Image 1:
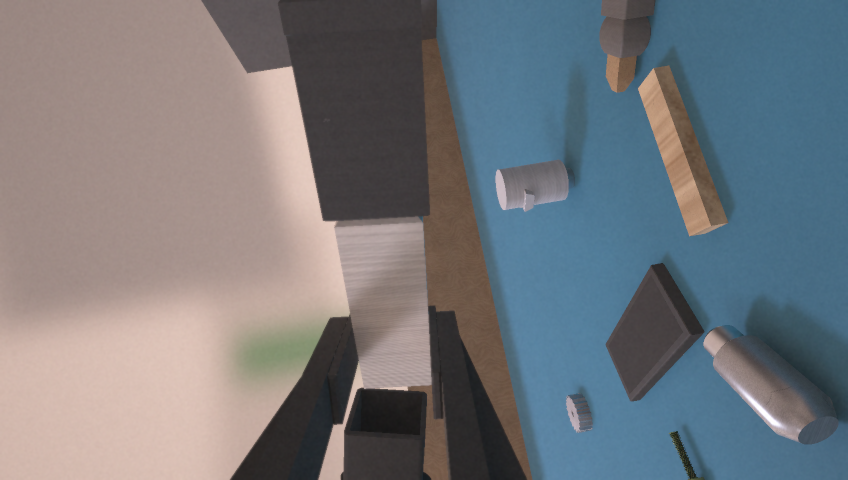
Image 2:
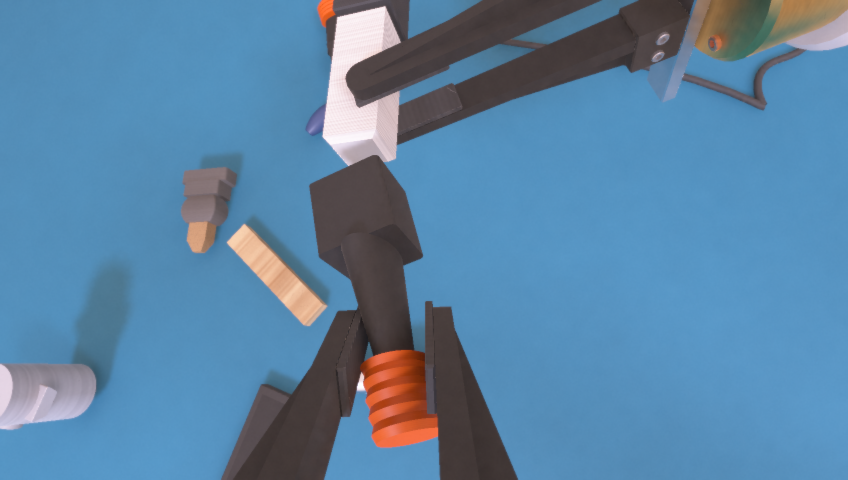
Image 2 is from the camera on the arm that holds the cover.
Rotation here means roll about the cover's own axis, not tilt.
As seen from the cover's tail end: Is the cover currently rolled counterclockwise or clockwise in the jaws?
counterclockwise
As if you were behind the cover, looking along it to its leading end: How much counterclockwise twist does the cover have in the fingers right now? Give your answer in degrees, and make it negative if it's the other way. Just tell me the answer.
19
